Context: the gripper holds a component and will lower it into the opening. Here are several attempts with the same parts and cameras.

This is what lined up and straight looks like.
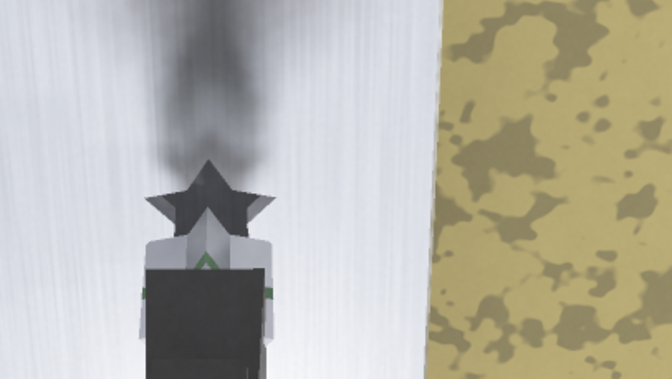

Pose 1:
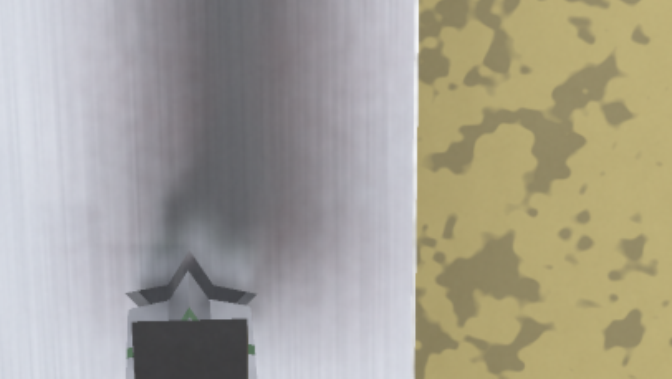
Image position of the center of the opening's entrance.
(191, 312)

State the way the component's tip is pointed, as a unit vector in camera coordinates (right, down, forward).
[0.01, -0.34, 0.94]

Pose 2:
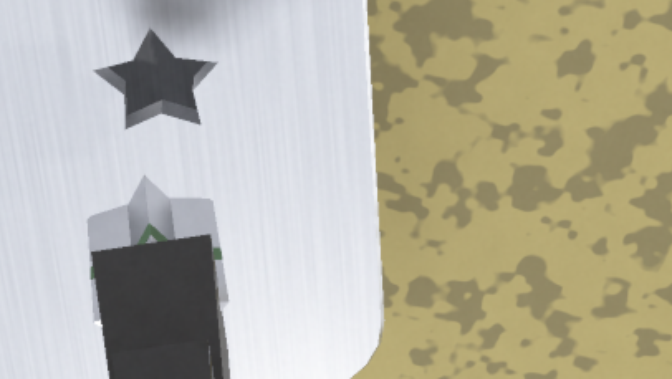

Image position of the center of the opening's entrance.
(157, 83)

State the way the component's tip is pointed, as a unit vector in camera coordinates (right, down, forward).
[-0.07, -0.54, 0.84]

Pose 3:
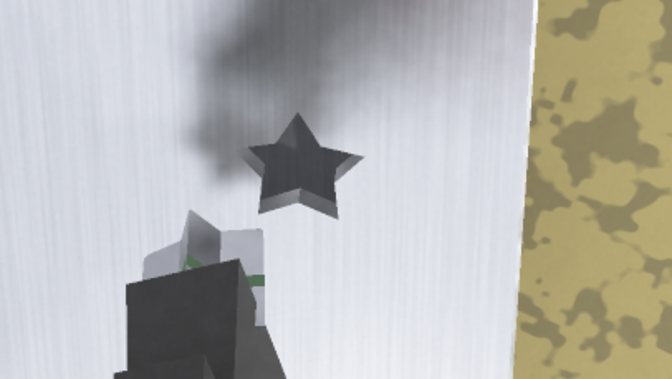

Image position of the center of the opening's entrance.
(298, 171)

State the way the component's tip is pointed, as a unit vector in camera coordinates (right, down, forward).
[0.06, -0.47, 0.88]

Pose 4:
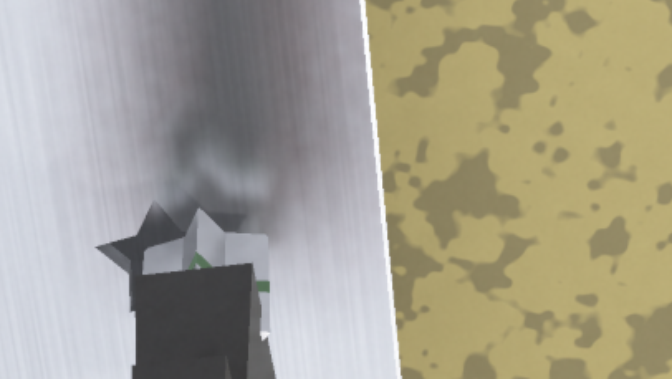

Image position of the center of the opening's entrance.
(163, 260)

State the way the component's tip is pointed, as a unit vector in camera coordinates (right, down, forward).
[0.06, -0.47, 0.88]

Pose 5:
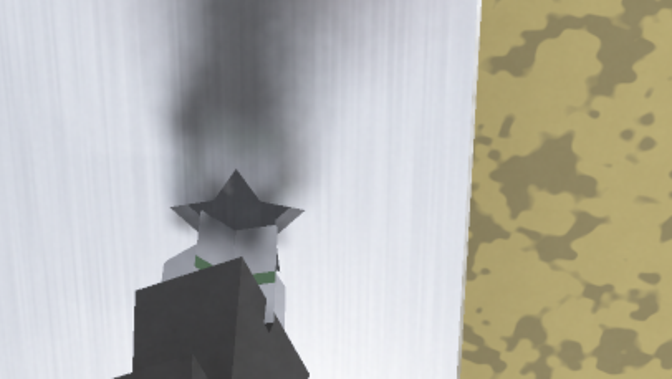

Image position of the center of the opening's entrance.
(237, 226)

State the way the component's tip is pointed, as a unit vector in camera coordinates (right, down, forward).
[0.10, -0.48, 0.87]

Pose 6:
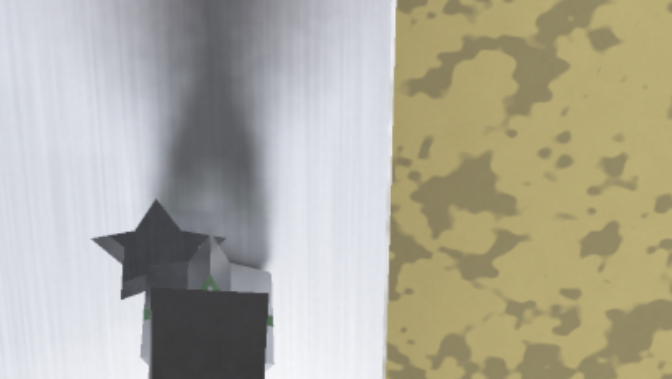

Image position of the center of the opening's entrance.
(159, 255)

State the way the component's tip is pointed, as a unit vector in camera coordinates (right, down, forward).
[0.05, -0.42, 0.90]

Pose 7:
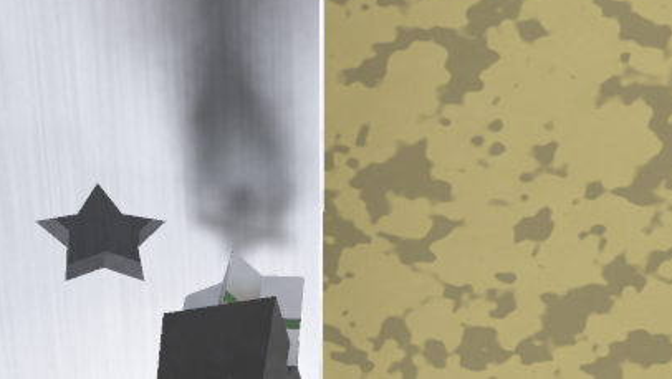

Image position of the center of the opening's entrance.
(101, 238)

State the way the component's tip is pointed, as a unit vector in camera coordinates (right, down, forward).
[0.15, -0.39, 0.91]
